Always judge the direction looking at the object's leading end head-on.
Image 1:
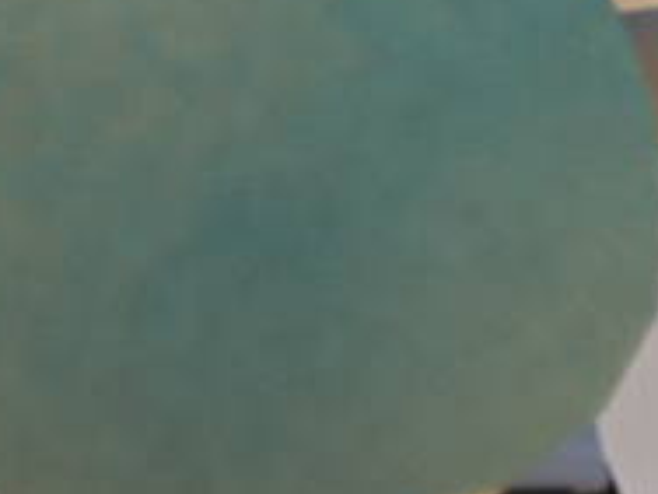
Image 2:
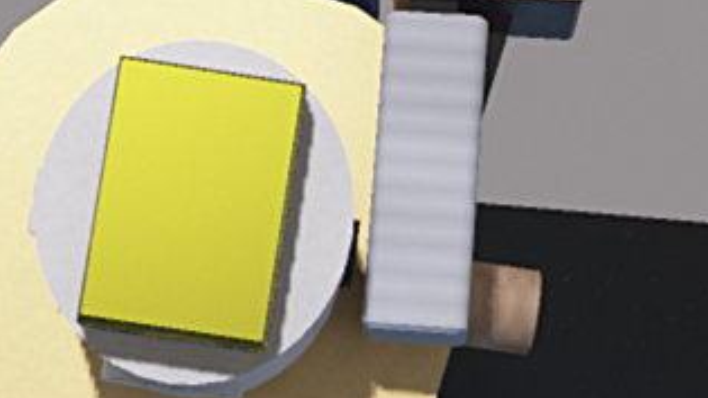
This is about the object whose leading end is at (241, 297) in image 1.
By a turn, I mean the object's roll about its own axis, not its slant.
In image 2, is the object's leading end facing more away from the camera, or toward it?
toward
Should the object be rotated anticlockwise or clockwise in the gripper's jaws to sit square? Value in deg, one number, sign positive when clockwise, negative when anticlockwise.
-4
